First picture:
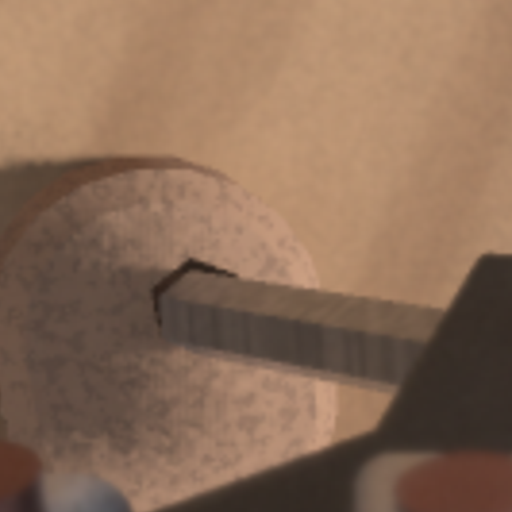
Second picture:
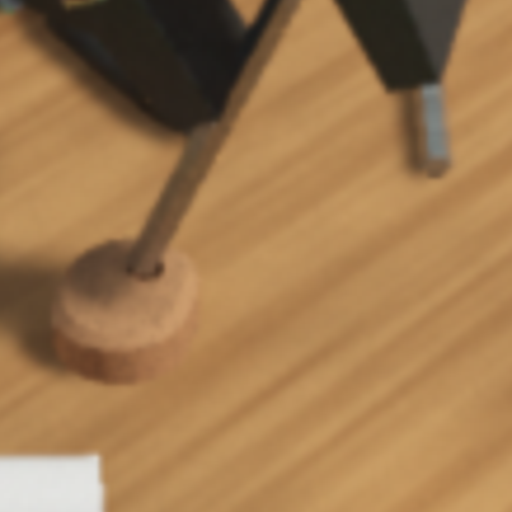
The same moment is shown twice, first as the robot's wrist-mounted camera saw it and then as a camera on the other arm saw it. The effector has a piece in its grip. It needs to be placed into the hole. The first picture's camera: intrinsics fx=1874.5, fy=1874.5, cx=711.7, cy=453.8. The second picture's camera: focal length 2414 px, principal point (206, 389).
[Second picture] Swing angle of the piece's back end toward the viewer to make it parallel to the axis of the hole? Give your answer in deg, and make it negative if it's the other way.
-7
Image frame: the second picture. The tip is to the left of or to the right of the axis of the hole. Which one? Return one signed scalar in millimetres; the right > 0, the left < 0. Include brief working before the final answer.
Tip at (141, 263), hole at (146, 269)
Gap along the axis ≈ 1.0 mm
Pushed straight in, it lands at (141, 268)
Its miss has a component of 4.7 px to the left
Scale that way ≈ 6.98 px/mm
Offset = 4.7 / 6.98 = 0.7 mm
=> -0.7
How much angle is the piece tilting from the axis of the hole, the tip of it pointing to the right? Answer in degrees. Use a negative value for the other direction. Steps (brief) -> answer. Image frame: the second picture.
Tip at (141, 263)
30 mm back along its center line: (219, 117)
If it were straight, that would be at (130, 92)
The difference has a component of 87.7 px to the right
At about 7.43 px/mm, that's 87.7 / 7.43 = 11.8 mm
Its back end leans asin(11.8 / 30) = 23° that way, so its tip points to the left
=> -23
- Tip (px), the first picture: (190, 312)
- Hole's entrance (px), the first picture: (199, 305)
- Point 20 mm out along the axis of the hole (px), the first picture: (264, 382)
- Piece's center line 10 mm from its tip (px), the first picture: (290, 330)
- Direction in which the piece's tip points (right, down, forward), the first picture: [-0.74, -0.15, 0.66]
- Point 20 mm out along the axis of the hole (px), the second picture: (139, 157)
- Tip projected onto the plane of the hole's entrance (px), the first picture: (187, 309)
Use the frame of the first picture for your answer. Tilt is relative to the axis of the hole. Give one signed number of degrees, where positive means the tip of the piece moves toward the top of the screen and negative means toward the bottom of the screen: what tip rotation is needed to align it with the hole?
3
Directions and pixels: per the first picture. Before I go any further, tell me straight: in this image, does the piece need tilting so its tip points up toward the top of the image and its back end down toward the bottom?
Yes
